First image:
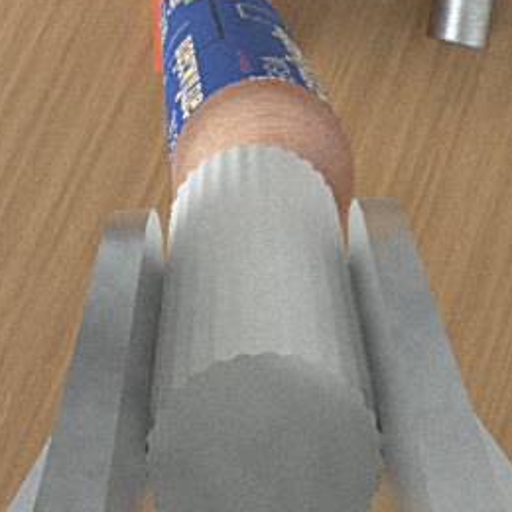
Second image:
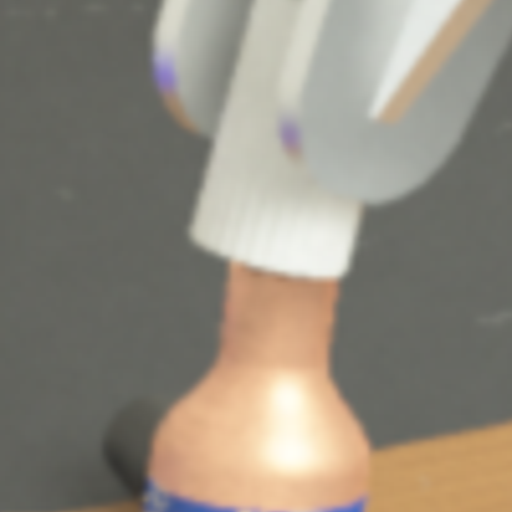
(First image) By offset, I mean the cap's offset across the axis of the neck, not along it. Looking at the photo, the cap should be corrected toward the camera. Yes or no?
No

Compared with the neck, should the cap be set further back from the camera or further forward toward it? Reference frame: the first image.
Further back

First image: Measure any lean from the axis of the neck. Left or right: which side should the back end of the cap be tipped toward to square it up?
Right

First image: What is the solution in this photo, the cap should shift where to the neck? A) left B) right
B

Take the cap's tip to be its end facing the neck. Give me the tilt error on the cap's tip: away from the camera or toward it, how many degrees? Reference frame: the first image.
Toward the camera, 4°

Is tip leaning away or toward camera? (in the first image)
toward

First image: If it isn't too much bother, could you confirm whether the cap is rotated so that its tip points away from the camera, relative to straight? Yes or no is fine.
No
